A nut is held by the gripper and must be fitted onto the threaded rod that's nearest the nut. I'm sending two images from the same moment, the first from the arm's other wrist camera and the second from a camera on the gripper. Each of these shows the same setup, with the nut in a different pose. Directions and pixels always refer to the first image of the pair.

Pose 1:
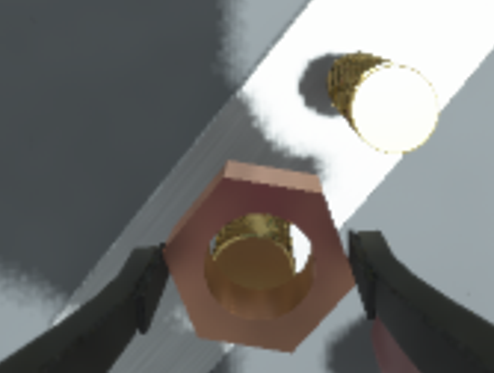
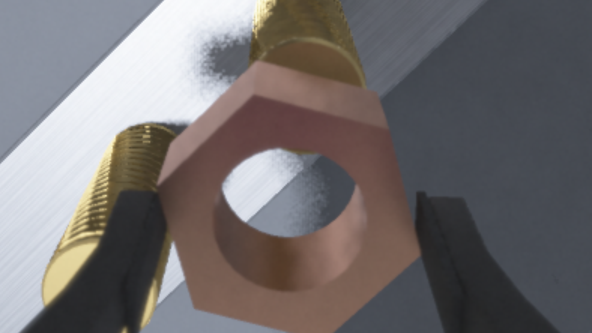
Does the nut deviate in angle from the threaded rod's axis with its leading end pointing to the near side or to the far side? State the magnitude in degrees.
Far side, 0.7°

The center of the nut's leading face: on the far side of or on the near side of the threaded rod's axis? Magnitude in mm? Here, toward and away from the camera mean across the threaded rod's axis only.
Near side, 10.1 mm
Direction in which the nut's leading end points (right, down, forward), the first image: [0.12, -0.25, 0.96]
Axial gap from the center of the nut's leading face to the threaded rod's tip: 7.1 mm

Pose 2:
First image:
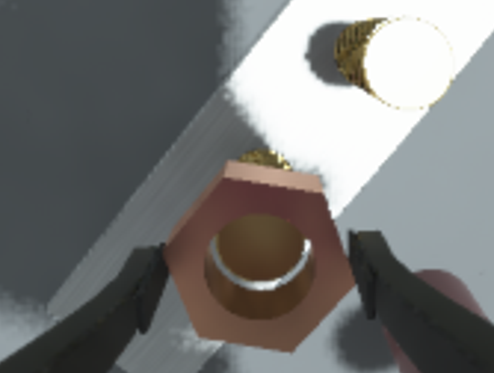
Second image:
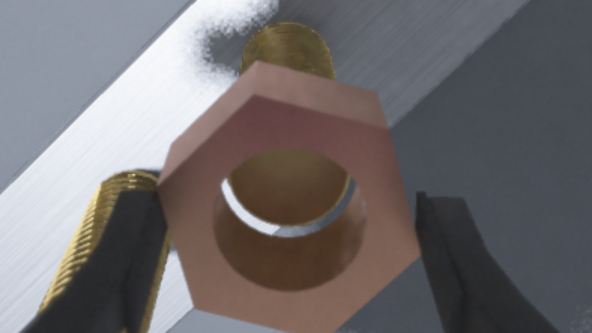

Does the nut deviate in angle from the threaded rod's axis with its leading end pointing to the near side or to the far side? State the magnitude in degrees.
0.0°

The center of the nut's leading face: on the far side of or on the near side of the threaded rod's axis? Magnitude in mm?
0.0 mm
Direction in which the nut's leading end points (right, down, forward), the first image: [0.12, -0.25, 0.96]
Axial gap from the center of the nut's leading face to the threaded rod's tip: 1.1 mm

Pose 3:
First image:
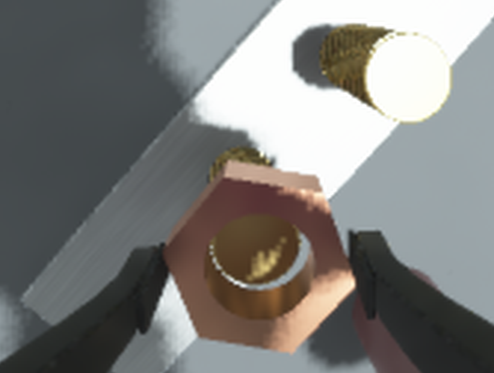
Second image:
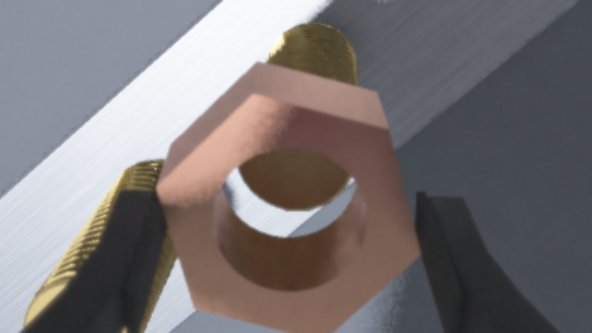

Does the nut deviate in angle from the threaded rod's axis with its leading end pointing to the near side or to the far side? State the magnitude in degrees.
Far side, 2.8°

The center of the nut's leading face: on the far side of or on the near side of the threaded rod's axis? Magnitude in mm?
Near side, 1.6 mm
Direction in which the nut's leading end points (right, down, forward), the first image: [0.12, -0.25, 0.96]
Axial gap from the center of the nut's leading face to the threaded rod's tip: 4.0 mm

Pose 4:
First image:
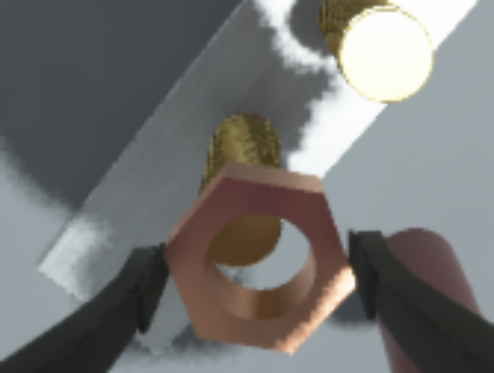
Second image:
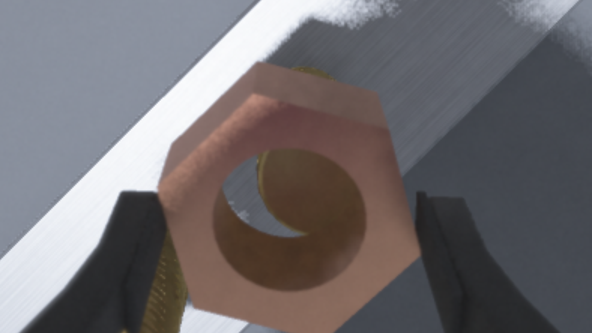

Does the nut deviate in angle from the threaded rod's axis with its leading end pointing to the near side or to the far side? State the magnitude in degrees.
Far side, 8.2°

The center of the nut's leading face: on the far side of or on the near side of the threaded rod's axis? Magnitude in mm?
Far side, 0.9 mm
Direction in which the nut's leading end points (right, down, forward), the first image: [0.12, -0.25, 0.96]
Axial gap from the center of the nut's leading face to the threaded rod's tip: 4.1 mm
